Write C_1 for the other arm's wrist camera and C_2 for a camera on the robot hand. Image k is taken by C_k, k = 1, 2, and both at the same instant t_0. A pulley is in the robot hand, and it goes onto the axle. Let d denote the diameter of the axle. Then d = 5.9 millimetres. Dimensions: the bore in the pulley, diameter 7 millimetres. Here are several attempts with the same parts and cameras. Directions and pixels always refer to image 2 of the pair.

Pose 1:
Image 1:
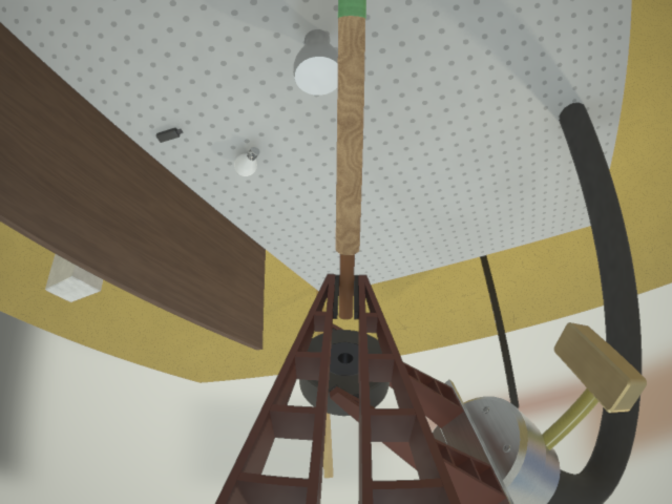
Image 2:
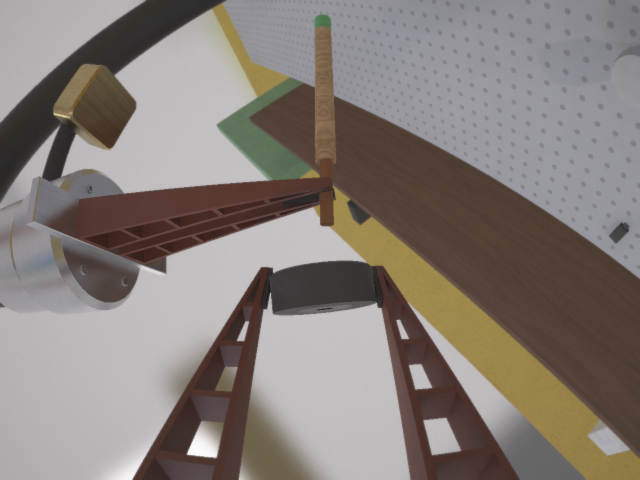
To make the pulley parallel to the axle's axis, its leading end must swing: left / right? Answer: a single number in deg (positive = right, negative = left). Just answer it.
5
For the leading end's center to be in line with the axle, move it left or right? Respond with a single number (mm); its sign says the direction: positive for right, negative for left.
3
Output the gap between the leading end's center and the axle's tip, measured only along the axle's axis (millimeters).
21

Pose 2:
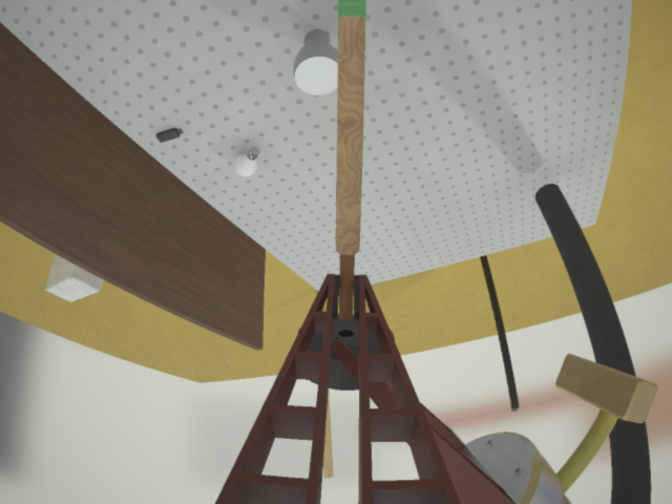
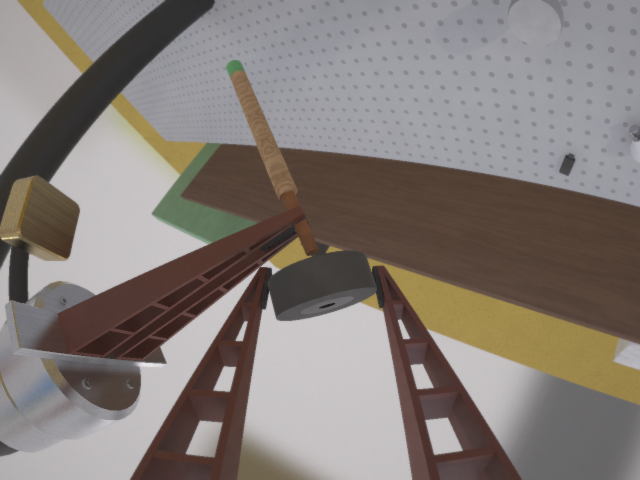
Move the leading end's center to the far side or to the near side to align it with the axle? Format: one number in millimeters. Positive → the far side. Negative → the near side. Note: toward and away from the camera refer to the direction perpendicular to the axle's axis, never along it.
0
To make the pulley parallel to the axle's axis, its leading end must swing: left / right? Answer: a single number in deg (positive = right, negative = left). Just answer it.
-7
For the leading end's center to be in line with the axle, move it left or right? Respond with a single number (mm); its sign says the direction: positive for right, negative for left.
1
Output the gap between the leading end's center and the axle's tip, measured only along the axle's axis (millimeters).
8

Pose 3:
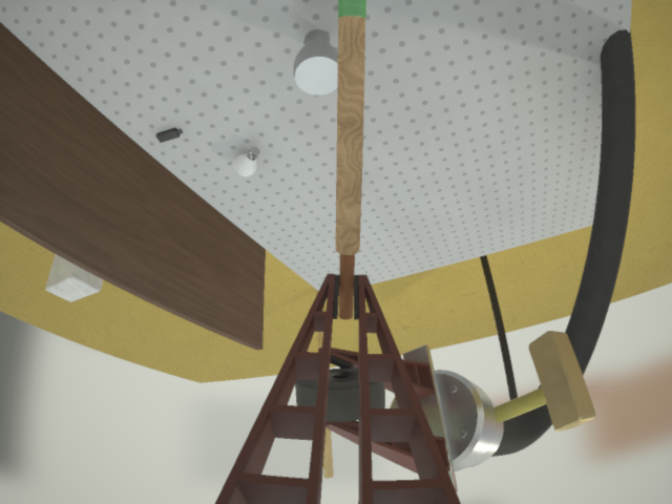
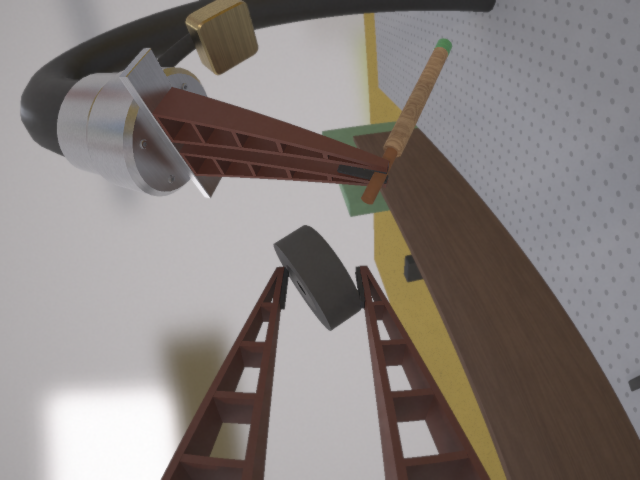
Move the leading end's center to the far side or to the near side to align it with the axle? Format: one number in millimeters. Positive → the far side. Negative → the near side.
-2
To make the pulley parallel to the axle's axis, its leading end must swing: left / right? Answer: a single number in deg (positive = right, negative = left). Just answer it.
-28
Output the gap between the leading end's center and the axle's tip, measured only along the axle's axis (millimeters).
34
